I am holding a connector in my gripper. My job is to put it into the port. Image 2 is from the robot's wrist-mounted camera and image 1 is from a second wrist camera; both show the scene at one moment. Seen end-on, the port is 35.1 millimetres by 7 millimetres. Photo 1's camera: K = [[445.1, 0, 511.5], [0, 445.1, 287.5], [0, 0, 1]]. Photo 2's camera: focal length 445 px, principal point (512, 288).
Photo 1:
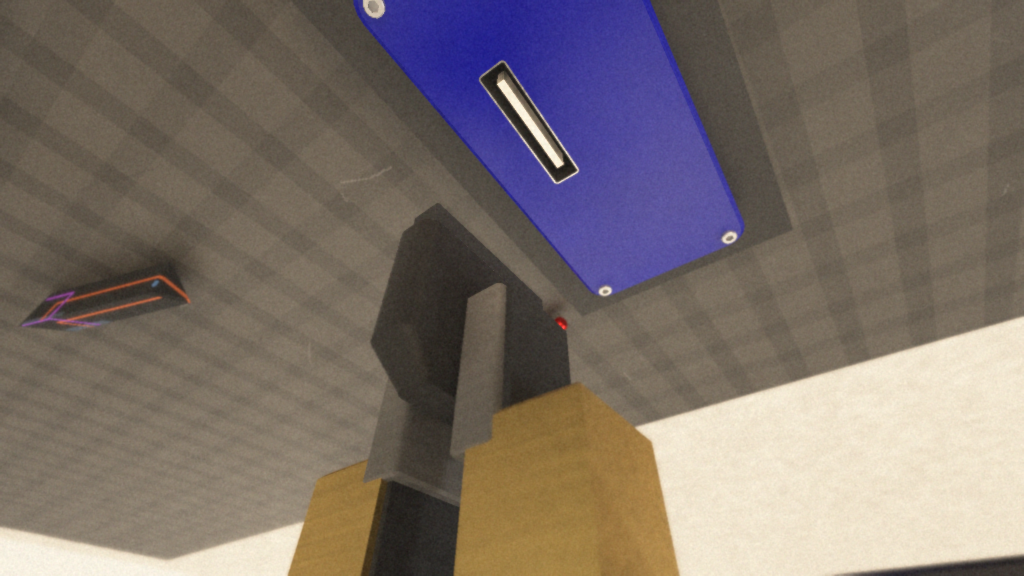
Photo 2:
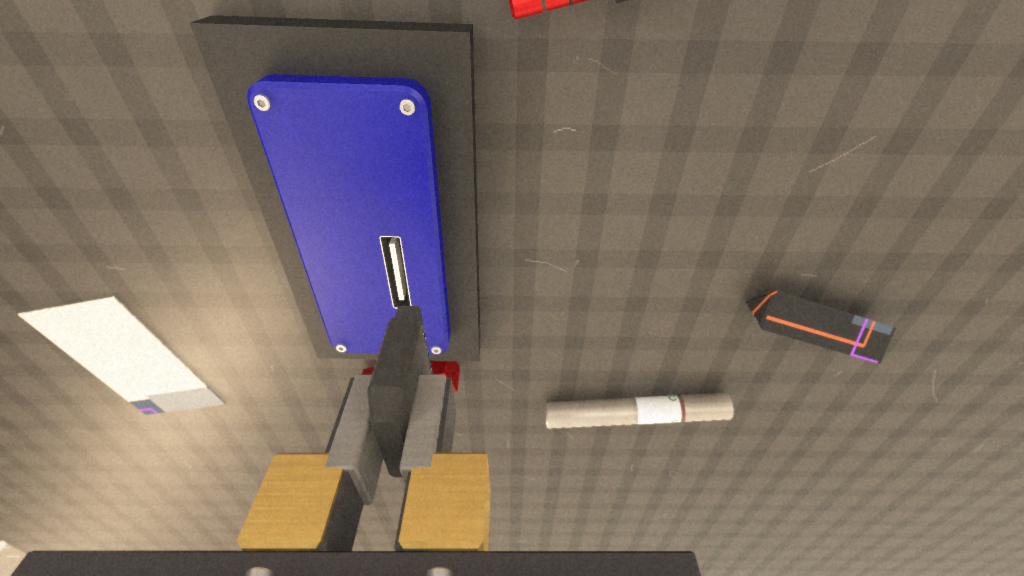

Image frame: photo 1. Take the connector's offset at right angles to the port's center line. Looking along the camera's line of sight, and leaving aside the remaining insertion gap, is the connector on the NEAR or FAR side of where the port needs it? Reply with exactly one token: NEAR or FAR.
FAR
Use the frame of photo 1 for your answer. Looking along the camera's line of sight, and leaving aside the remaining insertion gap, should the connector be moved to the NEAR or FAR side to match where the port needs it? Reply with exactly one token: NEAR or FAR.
NEAR
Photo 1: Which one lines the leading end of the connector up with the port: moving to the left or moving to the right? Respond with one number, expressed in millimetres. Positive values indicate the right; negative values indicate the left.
+10.2
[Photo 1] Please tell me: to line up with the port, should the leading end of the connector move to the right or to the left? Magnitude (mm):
Right, 10.2 mm
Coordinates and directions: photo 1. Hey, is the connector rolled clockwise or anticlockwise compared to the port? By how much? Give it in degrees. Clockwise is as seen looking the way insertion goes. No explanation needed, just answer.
Anticlockwise, 2.1 degrees
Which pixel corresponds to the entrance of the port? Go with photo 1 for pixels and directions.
(532, 128)
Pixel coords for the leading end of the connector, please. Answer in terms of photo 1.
(484, 262)
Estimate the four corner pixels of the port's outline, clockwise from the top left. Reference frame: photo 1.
(479, 78), (503, 61), (578, 170), (556, 183)
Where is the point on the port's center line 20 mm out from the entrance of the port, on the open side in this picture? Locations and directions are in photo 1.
(533, 170)
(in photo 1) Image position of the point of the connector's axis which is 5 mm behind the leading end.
(482, 279)
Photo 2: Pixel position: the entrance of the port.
(396, 274)
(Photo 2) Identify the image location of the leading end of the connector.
(417, 345)
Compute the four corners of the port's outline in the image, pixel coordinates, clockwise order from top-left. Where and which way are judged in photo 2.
(380, 236), (399, 237), (410, 307), (394, 307)
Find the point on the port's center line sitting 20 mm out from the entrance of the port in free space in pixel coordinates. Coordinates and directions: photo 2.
(385, 309)
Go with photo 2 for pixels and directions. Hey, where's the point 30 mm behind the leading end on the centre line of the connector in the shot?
(398, 428)
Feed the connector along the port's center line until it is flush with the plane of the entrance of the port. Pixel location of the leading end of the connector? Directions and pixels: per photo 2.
(434, 270)
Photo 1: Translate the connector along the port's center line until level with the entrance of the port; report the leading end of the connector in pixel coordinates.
(492, 165)
